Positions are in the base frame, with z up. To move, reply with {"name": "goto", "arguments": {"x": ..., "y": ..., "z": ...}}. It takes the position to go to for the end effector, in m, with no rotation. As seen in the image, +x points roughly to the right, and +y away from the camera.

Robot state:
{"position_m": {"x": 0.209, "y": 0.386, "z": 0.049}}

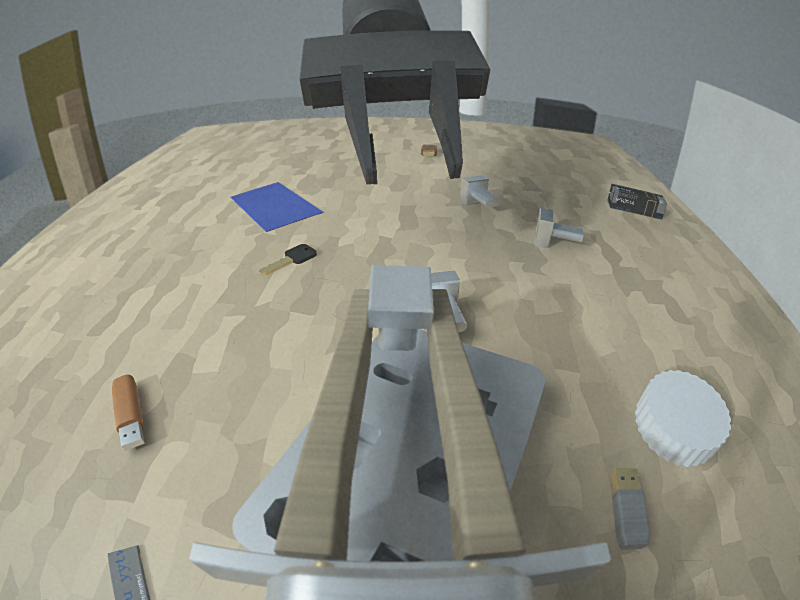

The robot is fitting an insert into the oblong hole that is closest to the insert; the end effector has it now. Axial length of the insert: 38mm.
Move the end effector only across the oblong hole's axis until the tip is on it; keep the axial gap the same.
{"name": "goto", "arguments": {"x": 0.208, "y": 0.380, "z": 0.049}}
